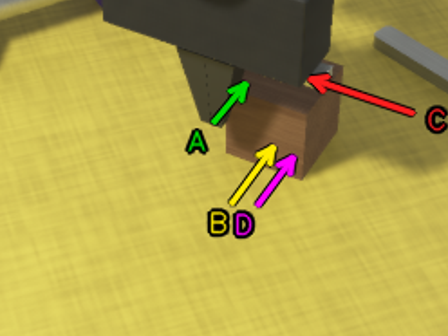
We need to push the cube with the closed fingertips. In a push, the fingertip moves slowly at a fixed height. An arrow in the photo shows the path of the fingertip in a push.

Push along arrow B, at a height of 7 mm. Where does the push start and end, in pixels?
From (232, 202) to (272, 147)

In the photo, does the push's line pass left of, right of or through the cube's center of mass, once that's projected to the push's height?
Through it

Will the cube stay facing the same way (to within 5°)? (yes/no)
yes
